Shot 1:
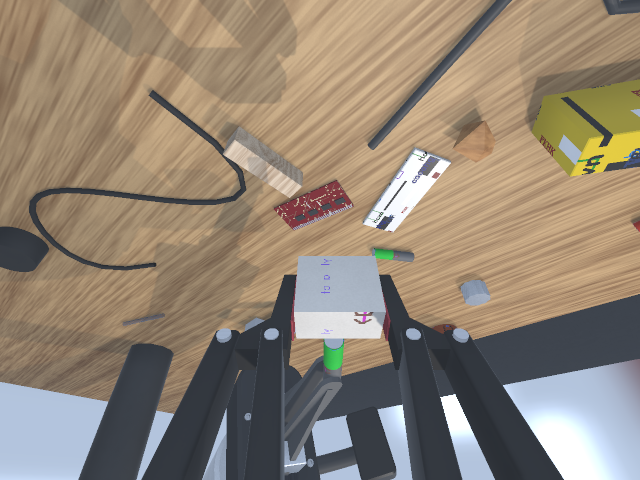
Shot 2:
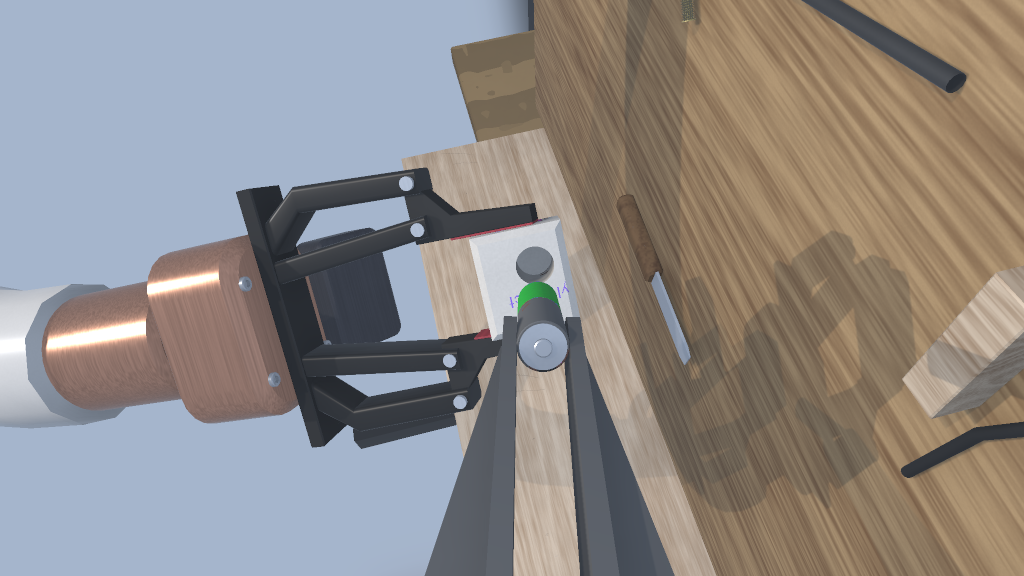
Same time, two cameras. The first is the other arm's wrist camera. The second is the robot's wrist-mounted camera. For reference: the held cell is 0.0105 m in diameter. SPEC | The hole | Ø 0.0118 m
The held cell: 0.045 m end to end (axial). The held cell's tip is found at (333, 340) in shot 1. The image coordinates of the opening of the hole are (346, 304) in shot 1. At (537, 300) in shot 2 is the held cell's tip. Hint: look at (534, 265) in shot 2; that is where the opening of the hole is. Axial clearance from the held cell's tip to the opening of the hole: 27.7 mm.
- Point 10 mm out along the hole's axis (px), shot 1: (345, 317)
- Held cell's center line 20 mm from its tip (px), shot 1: (332, 360)
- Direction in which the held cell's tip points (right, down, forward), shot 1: [0.00, -0.76, -0.65]
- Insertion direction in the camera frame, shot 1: [0.00, -0.76, -0.65]
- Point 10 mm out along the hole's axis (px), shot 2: (535, 270)
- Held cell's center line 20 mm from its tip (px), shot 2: (539, 318)
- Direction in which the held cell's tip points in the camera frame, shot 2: [0.03, -0.19, 0.98]
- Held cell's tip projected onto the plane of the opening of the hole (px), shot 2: (535, 282)
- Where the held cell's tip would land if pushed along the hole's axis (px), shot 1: (335, 306)
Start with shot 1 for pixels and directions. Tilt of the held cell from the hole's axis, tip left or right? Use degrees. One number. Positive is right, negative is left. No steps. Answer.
0
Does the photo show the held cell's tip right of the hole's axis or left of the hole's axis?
Left
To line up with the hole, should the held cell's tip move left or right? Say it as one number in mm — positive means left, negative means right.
-5
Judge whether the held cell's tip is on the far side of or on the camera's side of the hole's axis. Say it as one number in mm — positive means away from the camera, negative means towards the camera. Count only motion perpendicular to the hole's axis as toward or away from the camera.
-1
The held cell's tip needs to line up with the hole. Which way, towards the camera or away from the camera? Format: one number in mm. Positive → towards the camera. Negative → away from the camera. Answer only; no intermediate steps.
-1
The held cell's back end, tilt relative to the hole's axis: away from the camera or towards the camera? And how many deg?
0°
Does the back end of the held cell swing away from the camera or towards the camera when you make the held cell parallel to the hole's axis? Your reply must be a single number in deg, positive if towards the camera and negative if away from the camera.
0
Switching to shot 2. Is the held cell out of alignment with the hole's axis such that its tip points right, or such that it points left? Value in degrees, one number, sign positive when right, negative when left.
0
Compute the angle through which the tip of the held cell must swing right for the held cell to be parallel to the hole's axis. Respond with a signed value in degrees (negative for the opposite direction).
0
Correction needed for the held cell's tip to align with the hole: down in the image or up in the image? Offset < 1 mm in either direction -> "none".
Up
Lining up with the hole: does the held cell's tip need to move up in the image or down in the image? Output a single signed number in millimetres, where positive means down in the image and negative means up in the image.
-5
